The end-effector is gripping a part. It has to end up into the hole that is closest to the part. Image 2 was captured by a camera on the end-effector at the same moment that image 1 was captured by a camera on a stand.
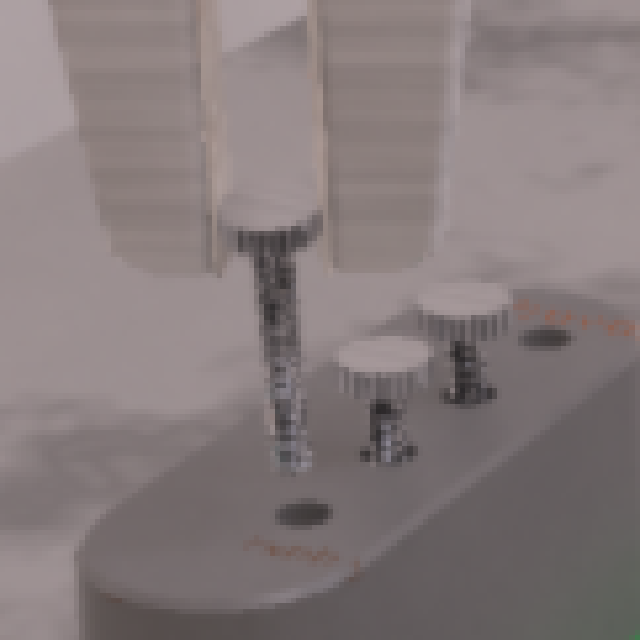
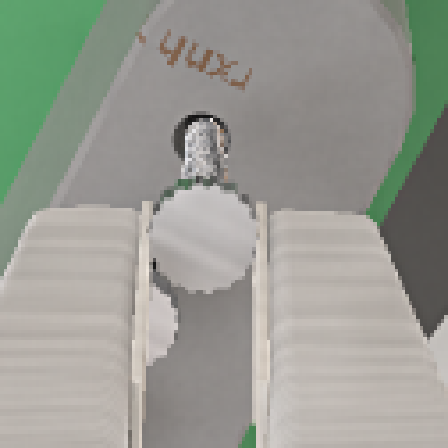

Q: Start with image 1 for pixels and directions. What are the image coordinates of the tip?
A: (290, 463)
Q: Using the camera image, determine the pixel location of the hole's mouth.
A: (303, 514)
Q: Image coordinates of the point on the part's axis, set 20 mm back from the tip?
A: (269, 217)
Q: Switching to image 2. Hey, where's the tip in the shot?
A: (205, 138)
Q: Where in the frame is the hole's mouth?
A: (201, 139)
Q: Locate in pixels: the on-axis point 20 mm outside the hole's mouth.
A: (197, 274)
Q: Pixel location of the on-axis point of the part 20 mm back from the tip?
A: (203, 233)
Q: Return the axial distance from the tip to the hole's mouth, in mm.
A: 5.1 mm
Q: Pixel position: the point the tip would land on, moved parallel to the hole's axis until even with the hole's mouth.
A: (206, 107)
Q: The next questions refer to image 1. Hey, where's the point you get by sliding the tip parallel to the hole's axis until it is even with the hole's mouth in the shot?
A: (294, 529)
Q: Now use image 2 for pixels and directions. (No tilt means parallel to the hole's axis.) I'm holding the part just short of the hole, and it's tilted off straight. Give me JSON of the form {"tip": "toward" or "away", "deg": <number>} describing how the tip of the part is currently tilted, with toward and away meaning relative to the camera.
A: {"tip": "away", "deg": 8}
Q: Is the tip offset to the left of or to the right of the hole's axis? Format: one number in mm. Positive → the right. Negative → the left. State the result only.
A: 0.3
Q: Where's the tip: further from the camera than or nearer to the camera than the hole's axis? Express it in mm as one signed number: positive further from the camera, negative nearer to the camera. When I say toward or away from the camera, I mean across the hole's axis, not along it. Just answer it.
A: -2.6
